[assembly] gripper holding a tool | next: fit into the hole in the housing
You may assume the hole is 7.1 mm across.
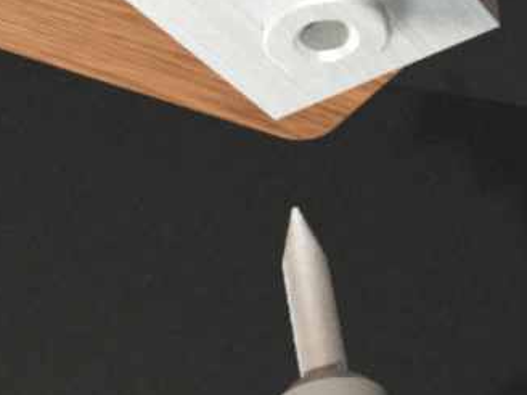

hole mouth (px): [325, 41]
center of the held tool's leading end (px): [295, 209]
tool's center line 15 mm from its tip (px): [312, 308]
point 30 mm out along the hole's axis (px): [332, 229]
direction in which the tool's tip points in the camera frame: [-0.05, -0.84, 0.54]
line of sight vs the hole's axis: 51 degrees
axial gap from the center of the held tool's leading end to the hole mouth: 2.69 cm
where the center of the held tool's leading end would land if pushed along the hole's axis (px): [291, 42]
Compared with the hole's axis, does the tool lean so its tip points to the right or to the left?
left
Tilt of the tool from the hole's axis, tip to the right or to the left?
left
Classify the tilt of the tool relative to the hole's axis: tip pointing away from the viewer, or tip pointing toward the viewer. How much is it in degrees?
5 degrees away
